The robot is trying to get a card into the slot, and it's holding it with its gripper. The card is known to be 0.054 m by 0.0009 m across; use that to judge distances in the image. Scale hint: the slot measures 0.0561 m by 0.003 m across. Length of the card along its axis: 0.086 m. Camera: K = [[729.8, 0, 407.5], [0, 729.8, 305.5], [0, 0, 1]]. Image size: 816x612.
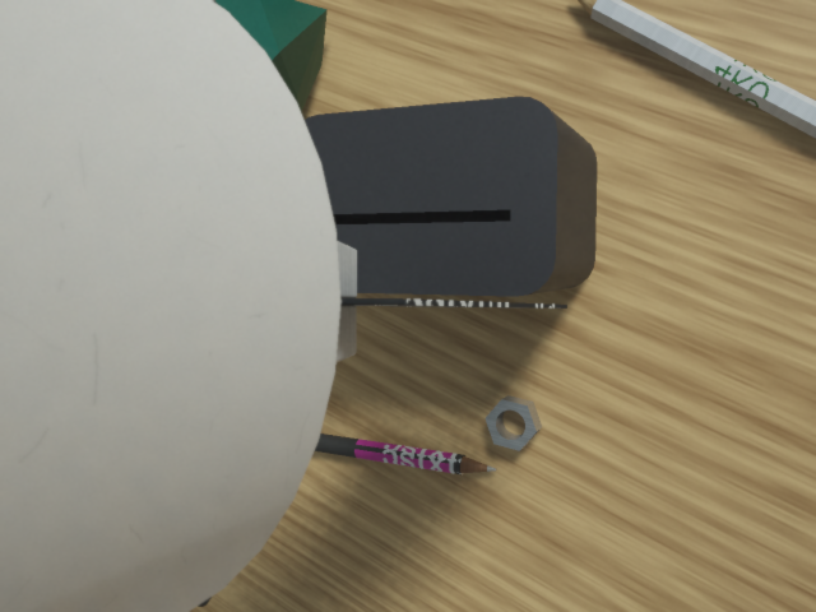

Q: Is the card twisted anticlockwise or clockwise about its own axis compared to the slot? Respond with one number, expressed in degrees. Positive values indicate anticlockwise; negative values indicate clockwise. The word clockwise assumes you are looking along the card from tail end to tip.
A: 1.1

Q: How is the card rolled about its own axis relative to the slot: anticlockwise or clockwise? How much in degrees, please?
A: Anticlockwise, 1.1 degrees

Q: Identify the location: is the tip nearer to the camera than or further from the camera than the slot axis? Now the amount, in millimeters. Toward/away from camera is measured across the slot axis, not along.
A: Nearer, 18.5 mm

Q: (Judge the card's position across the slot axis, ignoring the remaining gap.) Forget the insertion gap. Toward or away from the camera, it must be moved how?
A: Away from the camera

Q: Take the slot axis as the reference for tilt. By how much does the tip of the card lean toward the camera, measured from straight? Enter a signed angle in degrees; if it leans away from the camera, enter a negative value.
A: 3.5°

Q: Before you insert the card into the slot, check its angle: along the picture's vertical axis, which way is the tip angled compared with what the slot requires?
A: Down

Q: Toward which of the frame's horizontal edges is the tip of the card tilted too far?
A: Toward the bottom edge

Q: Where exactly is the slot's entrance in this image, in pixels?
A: [413, 217]

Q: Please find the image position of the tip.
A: [465, 305]

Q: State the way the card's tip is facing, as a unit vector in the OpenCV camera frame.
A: [0.46, 0.01, 0.89]

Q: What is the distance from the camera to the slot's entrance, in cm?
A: 20.5 cm

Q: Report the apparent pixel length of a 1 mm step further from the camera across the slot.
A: 3.3

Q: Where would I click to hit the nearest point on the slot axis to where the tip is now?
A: [401, 216]

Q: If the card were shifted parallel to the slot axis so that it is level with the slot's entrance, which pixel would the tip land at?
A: [474, 303]
